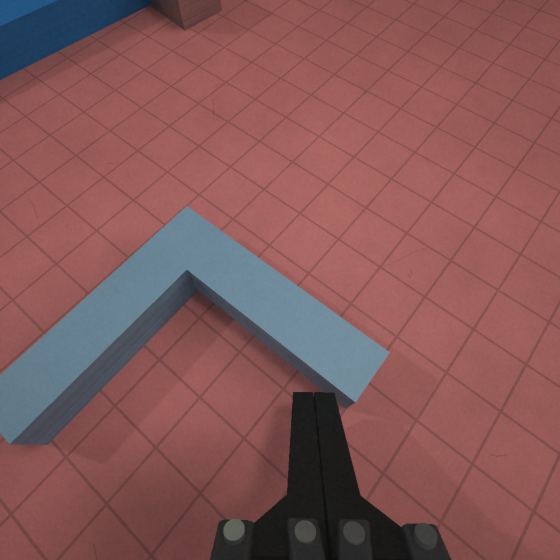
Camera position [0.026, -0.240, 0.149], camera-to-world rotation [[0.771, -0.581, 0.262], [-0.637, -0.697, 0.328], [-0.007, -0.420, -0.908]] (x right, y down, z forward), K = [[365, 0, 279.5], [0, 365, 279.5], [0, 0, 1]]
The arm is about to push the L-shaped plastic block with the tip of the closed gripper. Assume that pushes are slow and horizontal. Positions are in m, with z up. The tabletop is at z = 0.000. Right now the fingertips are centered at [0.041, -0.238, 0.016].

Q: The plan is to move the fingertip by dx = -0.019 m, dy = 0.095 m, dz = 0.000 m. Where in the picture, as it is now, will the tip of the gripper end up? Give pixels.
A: [124, 257]

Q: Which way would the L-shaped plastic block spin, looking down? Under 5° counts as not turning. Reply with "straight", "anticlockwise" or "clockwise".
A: straight

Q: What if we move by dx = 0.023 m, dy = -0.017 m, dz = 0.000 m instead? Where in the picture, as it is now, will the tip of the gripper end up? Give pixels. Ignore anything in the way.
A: [394, 410]

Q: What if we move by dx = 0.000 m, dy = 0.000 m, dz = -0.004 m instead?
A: [311, 415]
